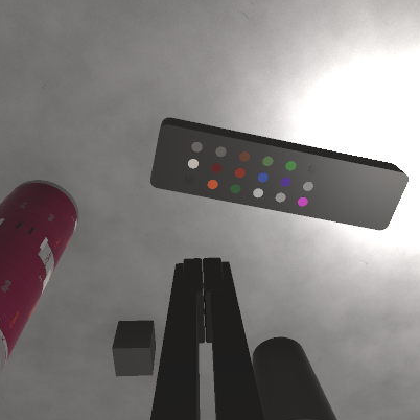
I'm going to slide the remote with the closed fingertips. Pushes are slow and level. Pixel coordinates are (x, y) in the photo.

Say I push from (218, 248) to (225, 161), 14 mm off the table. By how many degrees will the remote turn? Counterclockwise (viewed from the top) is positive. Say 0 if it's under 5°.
-23
